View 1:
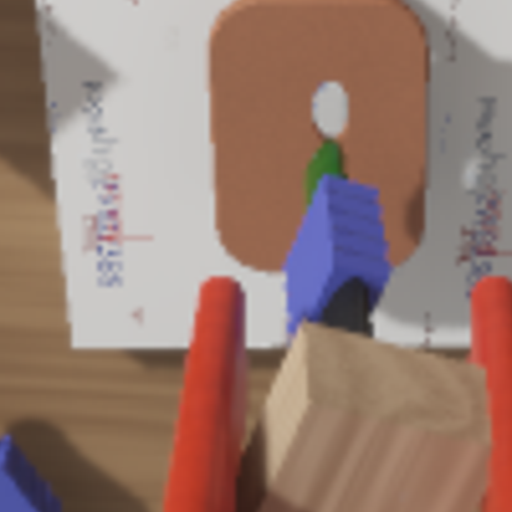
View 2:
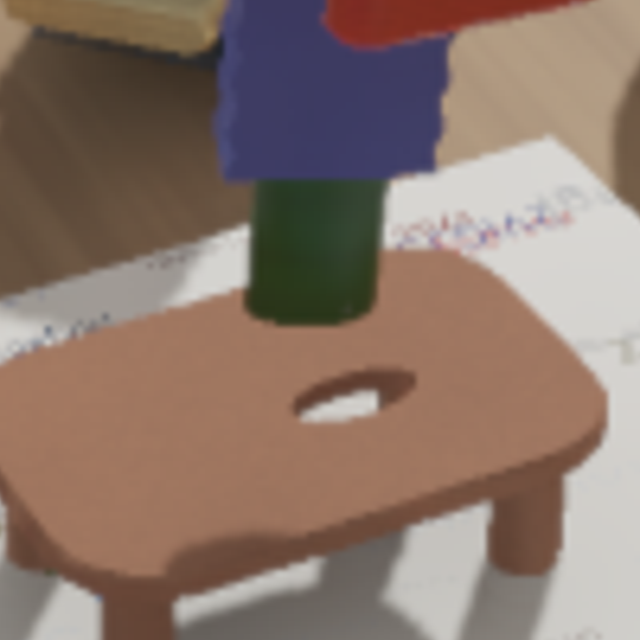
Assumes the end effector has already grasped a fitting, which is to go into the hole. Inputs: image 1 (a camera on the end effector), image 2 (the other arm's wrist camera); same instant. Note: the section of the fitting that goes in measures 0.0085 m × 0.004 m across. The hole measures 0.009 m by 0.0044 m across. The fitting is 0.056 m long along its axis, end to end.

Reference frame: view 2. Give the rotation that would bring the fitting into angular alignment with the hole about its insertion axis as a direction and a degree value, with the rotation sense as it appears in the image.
anticlockwise 21.0 deg
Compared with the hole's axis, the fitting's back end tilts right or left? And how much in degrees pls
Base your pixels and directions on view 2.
3.5° right
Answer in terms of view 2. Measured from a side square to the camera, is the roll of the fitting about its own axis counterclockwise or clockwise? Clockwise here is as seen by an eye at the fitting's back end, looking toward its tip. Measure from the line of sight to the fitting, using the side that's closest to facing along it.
Counterclockwise
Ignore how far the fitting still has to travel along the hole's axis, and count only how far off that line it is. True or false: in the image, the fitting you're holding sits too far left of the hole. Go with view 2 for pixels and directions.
True
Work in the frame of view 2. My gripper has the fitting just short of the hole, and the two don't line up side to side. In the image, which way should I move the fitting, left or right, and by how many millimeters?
Right, 3.0 mm
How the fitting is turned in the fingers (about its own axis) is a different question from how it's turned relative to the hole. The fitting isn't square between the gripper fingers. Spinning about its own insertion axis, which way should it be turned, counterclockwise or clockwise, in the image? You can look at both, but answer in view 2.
counterclockwise
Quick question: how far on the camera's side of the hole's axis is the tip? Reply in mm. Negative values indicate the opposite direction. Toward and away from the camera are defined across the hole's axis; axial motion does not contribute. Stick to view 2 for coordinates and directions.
+0.8
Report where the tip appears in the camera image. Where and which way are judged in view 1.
[323, 168]
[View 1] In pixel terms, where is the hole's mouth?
[330, 113]
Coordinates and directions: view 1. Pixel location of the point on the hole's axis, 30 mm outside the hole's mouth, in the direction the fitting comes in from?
[326, 267]
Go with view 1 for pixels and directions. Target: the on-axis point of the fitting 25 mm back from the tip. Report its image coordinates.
[338, 299]
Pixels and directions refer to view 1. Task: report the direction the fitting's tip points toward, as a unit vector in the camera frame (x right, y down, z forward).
[-0.08, -0.44, 0.89]
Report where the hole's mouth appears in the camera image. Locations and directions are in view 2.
[354, 394]
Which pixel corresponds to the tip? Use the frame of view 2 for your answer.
[309, 308]
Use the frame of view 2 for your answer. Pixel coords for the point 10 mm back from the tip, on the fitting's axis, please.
[322, 181]
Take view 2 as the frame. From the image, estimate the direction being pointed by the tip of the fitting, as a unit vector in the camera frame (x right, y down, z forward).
[-0.02, 0.69, 0.72]
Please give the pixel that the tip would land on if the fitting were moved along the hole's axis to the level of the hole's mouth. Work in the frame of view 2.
[307, 400]
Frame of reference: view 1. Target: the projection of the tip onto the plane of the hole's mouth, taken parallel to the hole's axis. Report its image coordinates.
[324, 134]
